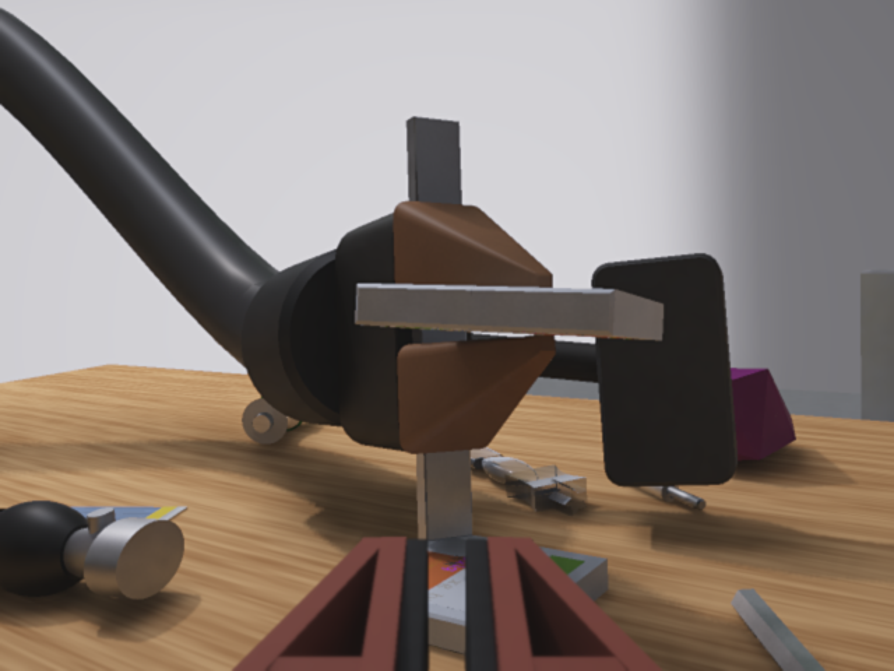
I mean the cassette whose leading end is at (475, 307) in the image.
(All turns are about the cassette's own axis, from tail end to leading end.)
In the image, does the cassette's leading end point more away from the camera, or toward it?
toward
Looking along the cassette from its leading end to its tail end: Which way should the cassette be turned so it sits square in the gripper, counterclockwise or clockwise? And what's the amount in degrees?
counterclockwise, 5°
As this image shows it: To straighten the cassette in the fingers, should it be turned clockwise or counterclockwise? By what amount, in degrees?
counterclockwise, 5°
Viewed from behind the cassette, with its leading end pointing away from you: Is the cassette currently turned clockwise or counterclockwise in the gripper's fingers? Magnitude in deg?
counterclockwise, 5°
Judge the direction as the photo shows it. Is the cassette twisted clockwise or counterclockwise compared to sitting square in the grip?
clockwise
